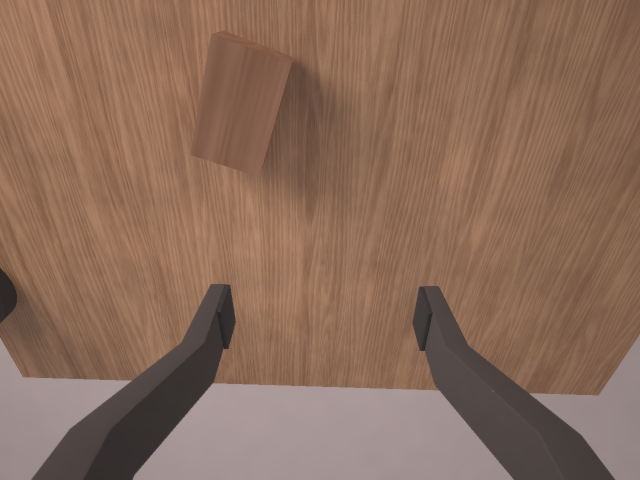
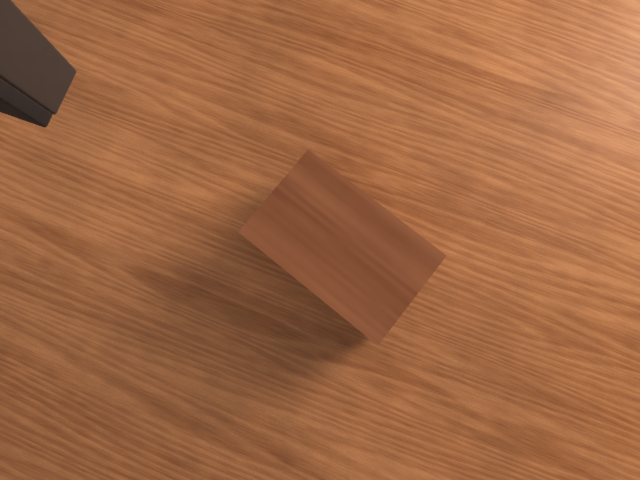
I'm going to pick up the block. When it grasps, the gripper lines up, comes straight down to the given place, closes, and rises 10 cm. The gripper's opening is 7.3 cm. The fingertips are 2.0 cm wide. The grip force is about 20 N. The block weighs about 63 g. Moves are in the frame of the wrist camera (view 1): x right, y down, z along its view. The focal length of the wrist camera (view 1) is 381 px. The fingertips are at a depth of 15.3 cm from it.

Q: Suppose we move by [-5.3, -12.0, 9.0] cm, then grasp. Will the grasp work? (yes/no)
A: yes

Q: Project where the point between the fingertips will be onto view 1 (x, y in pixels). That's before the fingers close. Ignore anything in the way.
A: [240, 92]

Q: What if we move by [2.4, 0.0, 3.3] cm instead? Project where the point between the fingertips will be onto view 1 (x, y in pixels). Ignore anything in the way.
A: [373, 292]
